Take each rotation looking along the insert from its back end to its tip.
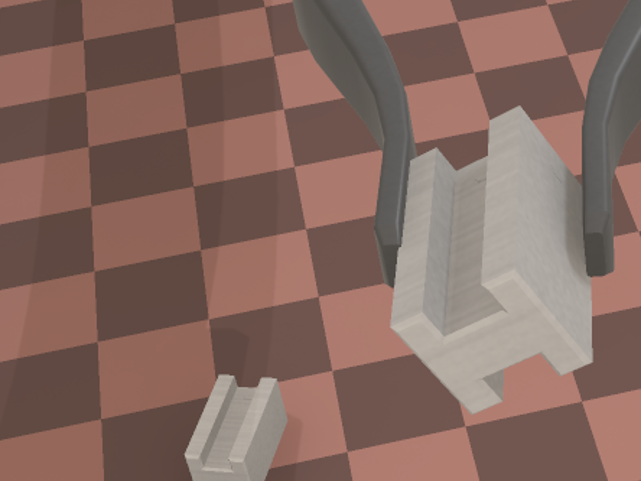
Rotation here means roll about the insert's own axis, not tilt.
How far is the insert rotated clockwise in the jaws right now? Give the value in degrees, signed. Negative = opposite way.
27
